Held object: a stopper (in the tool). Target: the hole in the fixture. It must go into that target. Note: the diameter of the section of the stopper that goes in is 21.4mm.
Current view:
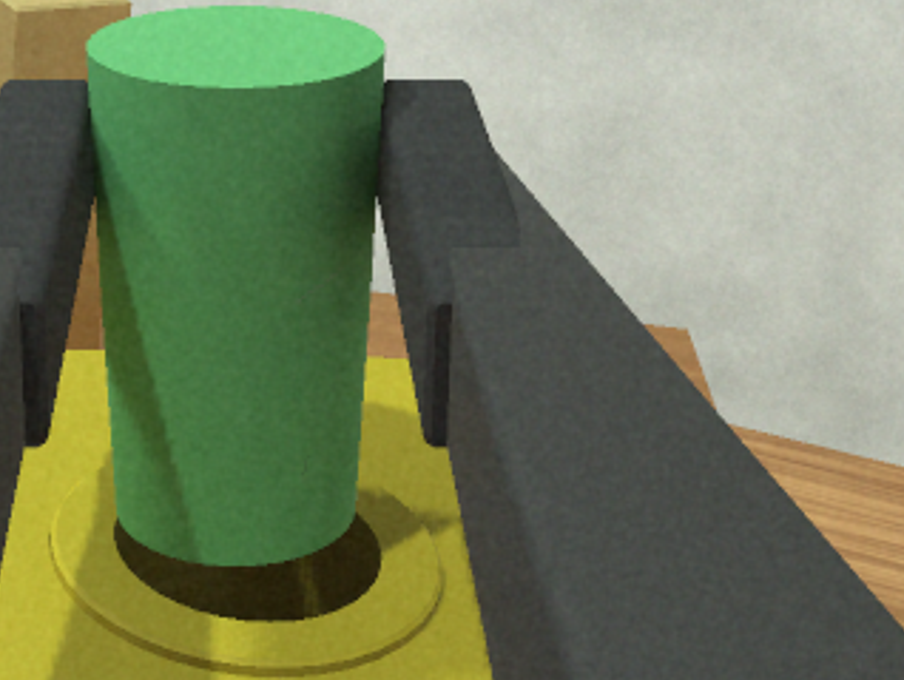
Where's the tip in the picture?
(235, 504)
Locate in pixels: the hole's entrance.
(248, 541)
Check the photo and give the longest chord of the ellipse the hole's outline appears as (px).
269 px
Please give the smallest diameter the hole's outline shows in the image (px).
148 px
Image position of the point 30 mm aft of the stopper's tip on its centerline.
(235, 158)
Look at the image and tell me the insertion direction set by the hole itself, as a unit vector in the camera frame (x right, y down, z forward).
[-0.11, 0.92, 0.37]
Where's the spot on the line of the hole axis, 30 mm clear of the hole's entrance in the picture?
(291, 207)
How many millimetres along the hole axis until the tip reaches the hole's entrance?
2.6 mm
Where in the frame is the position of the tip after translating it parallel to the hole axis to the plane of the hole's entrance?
(232, 531)
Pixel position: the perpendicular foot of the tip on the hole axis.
(251, 514)
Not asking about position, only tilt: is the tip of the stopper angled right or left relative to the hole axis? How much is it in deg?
right, 6°
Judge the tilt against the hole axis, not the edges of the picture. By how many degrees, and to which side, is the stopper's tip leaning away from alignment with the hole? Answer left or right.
6 degrees, right
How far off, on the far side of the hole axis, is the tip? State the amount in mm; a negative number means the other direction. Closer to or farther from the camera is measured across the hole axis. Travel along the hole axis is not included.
1.1
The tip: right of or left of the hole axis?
left
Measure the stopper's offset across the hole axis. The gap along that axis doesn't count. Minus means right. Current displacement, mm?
1.4 mm
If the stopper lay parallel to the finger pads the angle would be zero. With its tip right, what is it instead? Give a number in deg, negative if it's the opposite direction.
0
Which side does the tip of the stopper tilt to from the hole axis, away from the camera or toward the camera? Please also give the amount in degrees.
toward, 3°
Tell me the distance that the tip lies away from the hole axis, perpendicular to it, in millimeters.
1.8 mm
